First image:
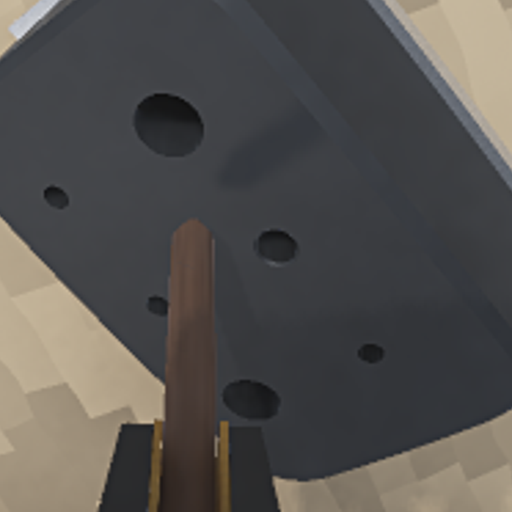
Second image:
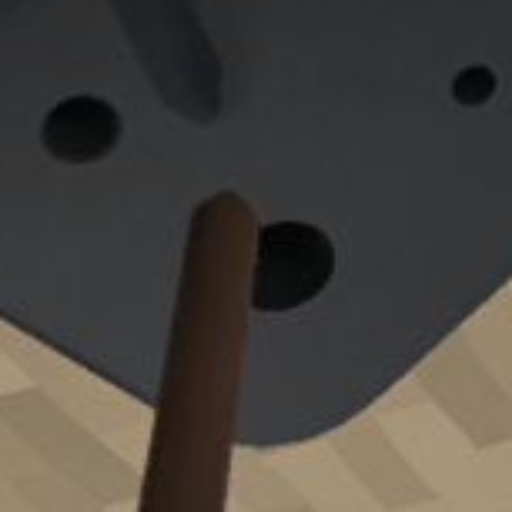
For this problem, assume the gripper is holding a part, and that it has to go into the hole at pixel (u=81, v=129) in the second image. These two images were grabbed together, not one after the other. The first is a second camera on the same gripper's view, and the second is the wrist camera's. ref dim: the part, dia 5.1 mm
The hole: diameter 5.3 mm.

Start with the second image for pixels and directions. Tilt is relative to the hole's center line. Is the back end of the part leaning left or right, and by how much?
Left, 15°

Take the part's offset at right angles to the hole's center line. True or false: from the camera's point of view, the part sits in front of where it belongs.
False

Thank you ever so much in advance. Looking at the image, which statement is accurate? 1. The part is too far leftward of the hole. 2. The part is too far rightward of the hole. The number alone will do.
2

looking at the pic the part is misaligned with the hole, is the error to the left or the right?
to the right

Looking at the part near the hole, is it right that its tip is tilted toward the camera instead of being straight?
No
